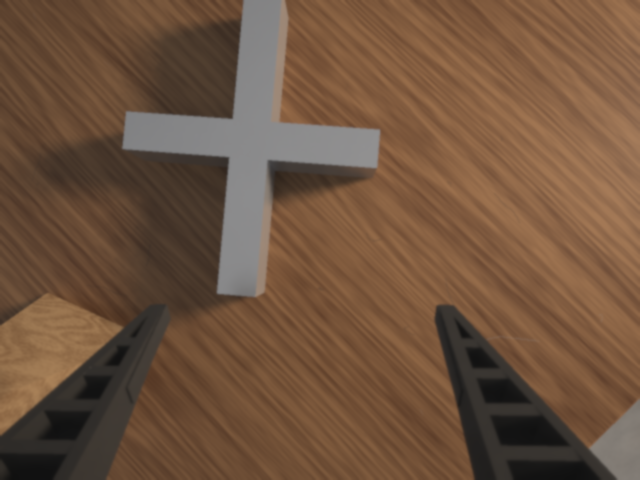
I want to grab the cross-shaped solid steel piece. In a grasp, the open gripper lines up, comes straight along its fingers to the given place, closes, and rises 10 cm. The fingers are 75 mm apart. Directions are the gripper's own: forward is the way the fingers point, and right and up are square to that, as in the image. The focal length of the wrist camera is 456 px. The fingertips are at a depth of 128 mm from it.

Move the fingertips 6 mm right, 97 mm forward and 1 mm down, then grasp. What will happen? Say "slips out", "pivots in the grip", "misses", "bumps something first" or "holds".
bumps something first

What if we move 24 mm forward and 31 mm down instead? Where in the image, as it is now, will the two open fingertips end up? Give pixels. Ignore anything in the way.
(206, 330) and (413, 331)

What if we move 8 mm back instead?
(159, 332) and (441, 334)

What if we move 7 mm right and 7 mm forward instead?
(200, 295) and (456, 295)

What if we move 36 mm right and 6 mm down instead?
(296, 328) and (560, 329)

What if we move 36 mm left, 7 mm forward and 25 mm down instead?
(84, 354) and (311, 355)

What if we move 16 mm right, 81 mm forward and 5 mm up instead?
(262, 176) and (440, 174)

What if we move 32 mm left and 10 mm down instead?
(69, 337) and (320, 338)
